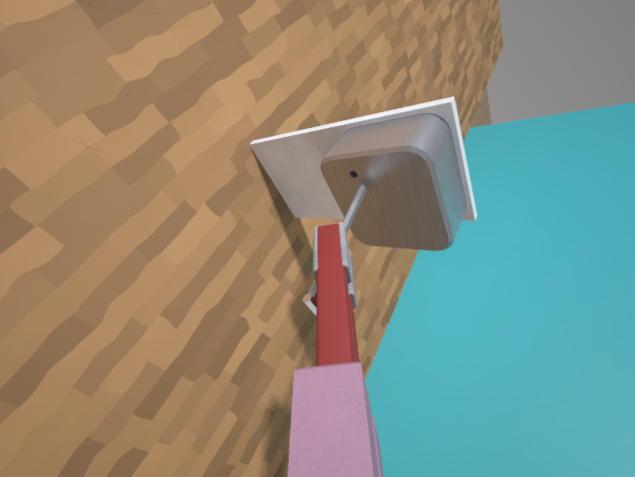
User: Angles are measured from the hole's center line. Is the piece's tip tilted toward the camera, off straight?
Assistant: No.

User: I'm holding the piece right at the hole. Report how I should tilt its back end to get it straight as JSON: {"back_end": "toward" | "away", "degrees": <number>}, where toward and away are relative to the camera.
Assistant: {"back_end": "away", "degrees": 6}

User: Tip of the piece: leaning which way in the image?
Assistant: Left

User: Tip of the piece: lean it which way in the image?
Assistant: Right

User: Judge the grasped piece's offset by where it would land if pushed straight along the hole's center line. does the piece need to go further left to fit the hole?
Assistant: yes

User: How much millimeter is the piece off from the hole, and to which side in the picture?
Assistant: 7.7 mm to the right
